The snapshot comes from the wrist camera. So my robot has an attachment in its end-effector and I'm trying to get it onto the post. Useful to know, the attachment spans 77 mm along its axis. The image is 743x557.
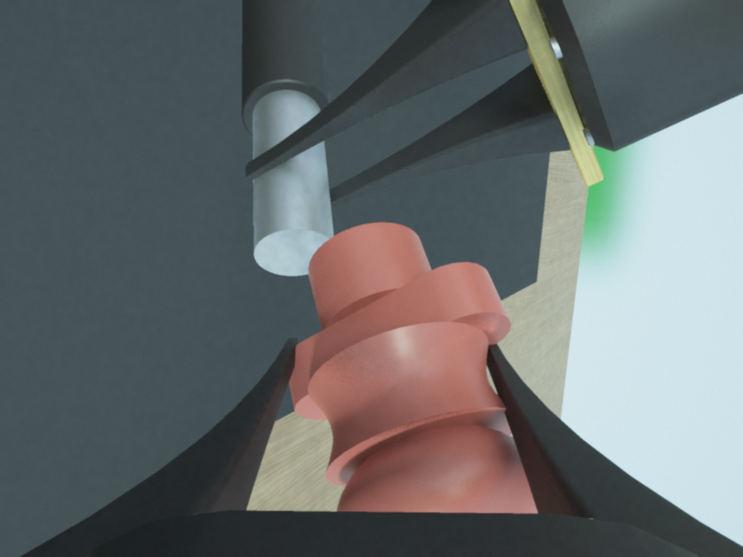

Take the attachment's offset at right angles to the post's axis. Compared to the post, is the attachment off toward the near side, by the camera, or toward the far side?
Toward the near side, 13 mm.

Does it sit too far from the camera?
No.

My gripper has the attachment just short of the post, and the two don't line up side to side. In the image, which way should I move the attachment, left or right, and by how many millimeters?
Left, 20 mm

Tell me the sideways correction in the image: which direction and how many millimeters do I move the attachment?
Left, 20 mm

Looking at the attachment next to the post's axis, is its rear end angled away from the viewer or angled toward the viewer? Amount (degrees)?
1 degree toward

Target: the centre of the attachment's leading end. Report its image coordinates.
[365, 260]

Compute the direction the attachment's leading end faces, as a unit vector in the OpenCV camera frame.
[-0.25, -0.81, 0.53]

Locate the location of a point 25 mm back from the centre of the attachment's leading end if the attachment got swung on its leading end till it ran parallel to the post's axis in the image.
[376, 342]

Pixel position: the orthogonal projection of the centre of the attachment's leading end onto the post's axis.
[297, 290]

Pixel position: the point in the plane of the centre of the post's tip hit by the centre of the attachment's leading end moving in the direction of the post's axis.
[360, 222]

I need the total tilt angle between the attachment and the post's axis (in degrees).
8
